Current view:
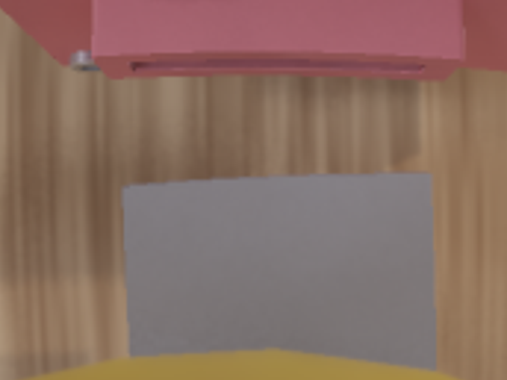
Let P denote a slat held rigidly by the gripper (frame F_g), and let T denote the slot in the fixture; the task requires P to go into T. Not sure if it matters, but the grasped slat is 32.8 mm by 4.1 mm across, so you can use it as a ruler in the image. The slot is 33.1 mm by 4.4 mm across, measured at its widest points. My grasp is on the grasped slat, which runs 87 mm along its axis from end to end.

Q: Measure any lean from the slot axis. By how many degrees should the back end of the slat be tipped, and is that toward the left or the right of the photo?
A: 2.2°, toward the left.

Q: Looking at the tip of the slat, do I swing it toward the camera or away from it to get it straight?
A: Toward

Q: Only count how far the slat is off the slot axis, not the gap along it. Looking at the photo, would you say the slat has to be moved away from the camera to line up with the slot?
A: Yes

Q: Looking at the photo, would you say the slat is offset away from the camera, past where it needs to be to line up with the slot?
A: No
